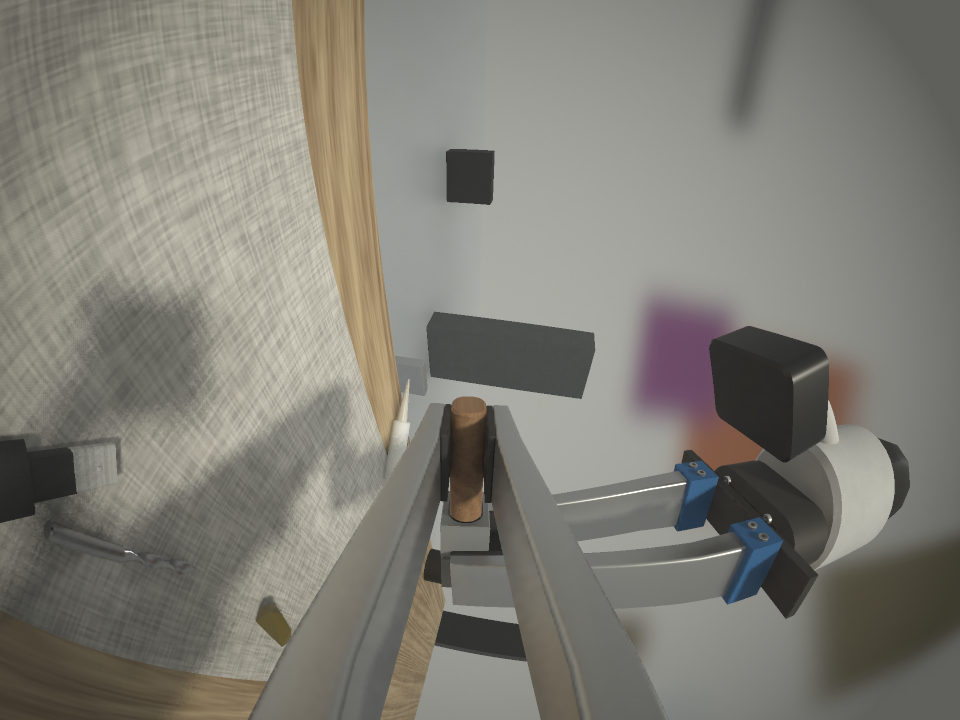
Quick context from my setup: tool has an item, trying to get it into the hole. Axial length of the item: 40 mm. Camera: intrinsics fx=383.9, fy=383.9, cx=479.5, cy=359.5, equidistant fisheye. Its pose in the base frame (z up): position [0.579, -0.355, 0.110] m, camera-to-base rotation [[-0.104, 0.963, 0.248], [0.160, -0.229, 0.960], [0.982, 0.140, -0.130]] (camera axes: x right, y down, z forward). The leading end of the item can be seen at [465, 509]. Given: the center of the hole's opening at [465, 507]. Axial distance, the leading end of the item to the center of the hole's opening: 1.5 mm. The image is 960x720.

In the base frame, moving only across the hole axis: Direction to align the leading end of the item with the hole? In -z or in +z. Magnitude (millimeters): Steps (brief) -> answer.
Move right ≈ 0.0 mm, along [-0.06, 0.18, 0.98]
Move away from the camera ≈ 2.8 mm, along [0.01, 0.98, -0.18]
z: 0.0 × 0.98 + 2.8 × -0.18 = -0.5 mm
Answer: 0.5 mm -z
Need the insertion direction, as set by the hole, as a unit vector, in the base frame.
[1.00, 0.00, 0.07]
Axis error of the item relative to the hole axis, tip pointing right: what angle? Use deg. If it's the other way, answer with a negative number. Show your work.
Tip at [465, 509]
30 mm back along its center line: [468, 432]
If it were straight, that would be at [468, 432]
The difference has a component of 0.1 px right
At about 3.16 px/mm, that's 0.1 / 3.16 = 0.0 mm
Its rear end leans asin(0.0 / 30) = 0° that way
Answer: 0
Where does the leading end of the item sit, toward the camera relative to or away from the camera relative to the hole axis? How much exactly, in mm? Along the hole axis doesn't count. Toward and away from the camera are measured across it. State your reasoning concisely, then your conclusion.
Tip at [465, 509], hole at [465, 507]
Gap along the axis ≈ 1.5 mm
Pushed straight in, it lands at [465, 512]
Its miss has a component of 4.5 px toward the camera
Scale that way ≈ 1.63 px/mm
Offset = 4.5 / 1.63 = 2.8 mm
Answer: 2.8 mm toward
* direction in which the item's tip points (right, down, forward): [-0.04, 0.97, 0.24]
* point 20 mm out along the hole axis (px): [467, 459]
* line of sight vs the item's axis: 54°
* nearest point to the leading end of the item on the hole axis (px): [465, 504]
